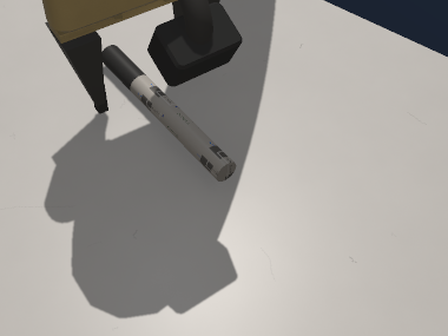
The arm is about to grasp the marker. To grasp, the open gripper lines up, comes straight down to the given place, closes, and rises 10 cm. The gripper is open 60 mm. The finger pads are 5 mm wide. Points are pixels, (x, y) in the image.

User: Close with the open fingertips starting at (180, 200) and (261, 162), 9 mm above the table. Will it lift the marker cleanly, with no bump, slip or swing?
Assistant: No.
